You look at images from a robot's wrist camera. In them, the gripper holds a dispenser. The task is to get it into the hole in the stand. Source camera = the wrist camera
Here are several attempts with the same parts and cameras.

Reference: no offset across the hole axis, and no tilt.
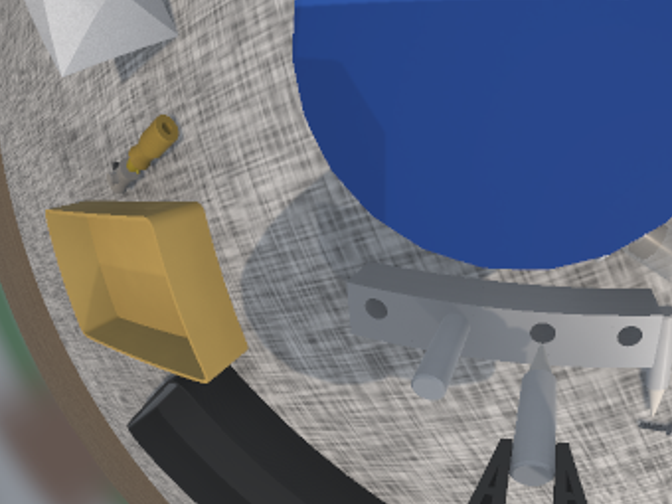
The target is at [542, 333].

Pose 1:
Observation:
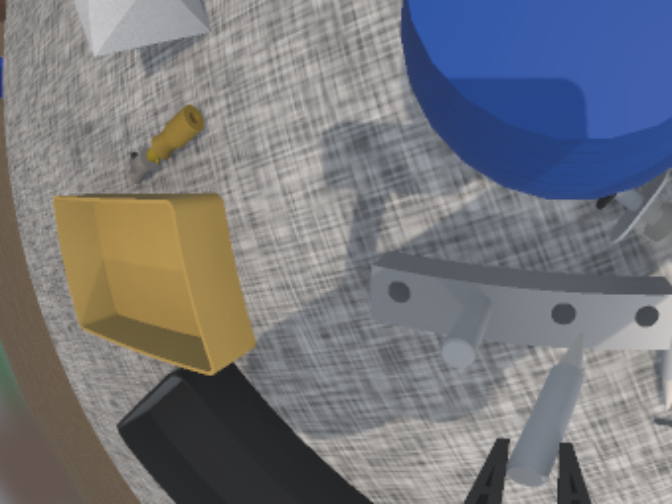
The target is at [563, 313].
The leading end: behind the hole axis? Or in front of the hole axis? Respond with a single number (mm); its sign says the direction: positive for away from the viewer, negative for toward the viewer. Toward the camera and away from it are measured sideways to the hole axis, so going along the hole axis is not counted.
0.6
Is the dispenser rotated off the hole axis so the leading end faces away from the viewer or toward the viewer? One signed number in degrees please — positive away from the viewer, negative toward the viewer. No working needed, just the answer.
-13
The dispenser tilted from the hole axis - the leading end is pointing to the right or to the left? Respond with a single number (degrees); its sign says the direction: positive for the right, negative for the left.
16
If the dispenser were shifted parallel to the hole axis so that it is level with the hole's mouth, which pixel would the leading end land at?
[579, 313]
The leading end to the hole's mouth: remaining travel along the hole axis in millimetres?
21.9 mm

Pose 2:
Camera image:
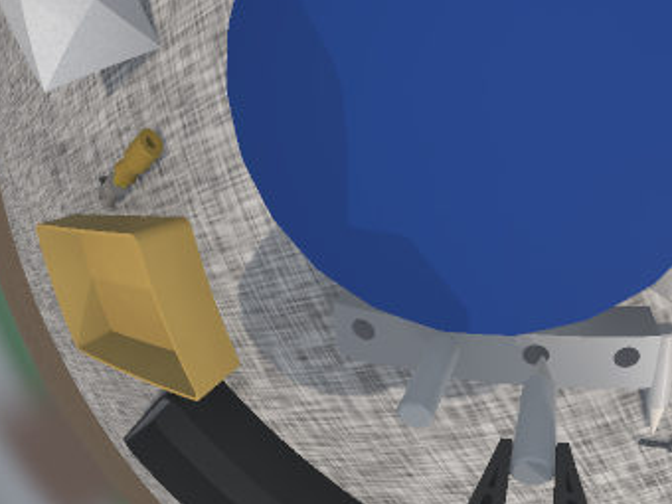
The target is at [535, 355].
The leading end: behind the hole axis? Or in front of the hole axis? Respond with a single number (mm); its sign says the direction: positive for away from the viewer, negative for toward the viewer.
1.1
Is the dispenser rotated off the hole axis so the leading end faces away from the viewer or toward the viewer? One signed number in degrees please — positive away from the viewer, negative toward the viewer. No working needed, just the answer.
6
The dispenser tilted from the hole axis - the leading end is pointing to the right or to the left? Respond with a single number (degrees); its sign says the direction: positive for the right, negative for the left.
1
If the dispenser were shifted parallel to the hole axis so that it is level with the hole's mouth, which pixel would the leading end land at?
[542, 357]
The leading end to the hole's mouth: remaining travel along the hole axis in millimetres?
0.3 mm

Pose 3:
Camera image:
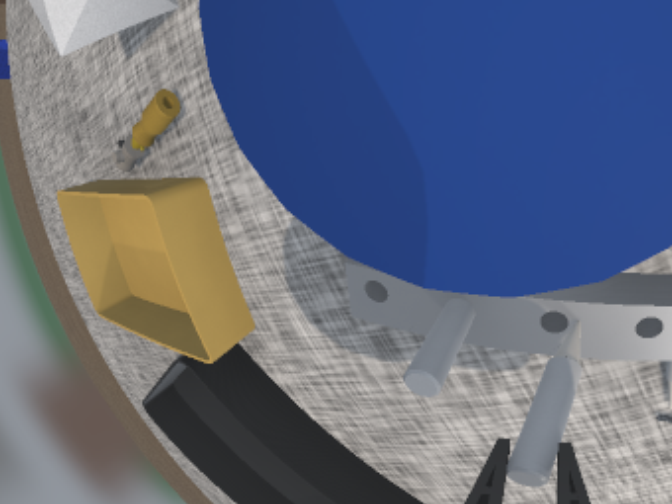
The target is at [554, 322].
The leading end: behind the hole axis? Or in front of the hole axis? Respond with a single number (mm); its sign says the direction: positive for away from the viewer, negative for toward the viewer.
-1.4
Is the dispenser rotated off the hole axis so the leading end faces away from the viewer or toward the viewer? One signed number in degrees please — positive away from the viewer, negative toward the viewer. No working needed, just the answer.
-11
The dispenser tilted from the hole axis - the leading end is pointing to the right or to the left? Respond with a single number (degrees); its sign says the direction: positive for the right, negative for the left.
9
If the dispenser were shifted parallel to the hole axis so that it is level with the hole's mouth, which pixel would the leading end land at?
[578, 321]
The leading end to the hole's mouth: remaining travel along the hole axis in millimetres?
0.4 mm

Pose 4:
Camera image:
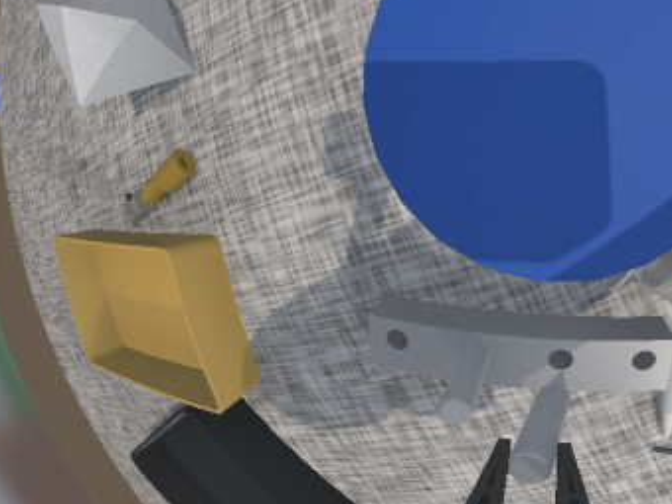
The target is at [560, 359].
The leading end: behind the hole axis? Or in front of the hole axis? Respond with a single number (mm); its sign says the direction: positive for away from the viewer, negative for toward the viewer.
-2.3
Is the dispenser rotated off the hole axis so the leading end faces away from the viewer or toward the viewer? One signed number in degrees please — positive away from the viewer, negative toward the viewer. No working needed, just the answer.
7
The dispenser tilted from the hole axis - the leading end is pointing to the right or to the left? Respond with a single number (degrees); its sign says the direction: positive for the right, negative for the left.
7
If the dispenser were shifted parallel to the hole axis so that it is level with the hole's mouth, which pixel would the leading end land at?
[561, 355]
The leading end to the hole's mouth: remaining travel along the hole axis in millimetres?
14.7 mm

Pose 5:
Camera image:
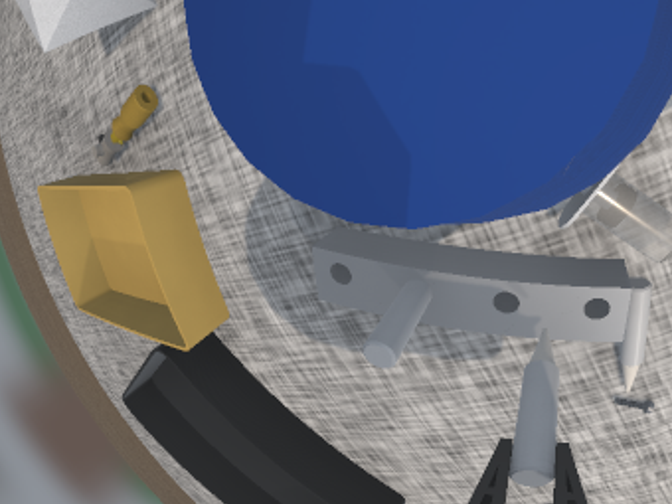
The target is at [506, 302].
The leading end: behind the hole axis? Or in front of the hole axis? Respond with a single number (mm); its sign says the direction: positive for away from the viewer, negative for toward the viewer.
4.3
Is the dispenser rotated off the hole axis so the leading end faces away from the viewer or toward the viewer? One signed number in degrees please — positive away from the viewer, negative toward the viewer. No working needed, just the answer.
-5
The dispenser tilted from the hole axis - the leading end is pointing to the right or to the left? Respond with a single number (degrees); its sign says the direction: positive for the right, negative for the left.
0
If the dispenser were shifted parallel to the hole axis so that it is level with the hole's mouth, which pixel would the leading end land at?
[546, 316]
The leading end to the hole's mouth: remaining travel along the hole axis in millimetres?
9.7 mm

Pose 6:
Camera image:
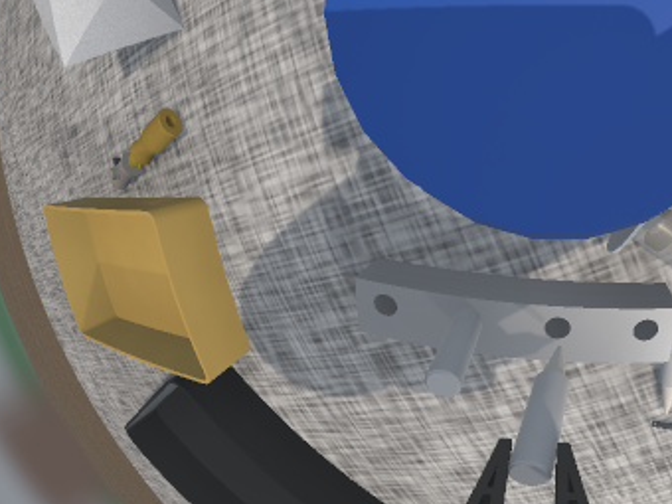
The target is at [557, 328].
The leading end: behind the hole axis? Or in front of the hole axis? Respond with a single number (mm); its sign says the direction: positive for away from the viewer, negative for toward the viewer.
5.0
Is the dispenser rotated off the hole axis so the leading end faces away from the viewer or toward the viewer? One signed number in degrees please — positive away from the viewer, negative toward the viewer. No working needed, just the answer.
-1
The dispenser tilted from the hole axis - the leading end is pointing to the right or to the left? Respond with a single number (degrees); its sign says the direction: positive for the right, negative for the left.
7
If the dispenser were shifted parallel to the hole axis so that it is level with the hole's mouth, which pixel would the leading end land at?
[559, 337]
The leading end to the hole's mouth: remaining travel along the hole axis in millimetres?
8.2 mm

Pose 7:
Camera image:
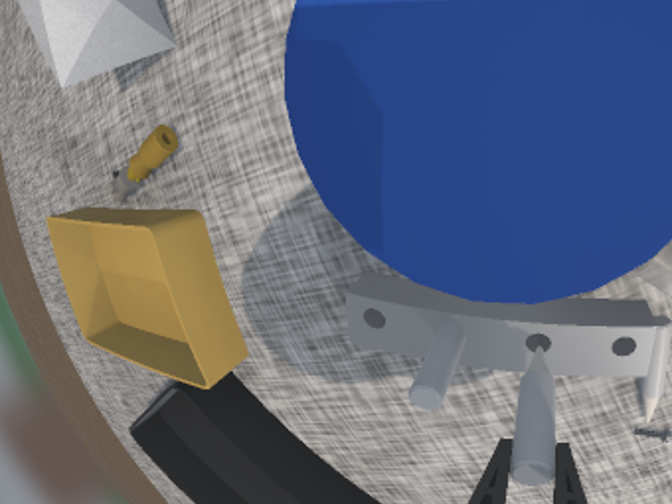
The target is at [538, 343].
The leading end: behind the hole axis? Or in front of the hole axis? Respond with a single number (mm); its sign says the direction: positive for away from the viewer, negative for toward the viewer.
-5.4
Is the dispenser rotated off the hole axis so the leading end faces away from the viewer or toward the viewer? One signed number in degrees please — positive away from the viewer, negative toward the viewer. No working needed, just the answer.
1
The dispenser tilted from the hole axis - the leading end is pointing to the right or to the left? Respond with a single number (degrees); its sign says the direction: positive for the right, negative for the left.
-1
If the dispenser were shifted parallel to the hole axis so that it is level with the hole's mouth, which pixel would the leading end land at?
[540, 333]
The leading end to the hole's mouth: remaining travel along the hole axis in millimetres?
11.6 mm
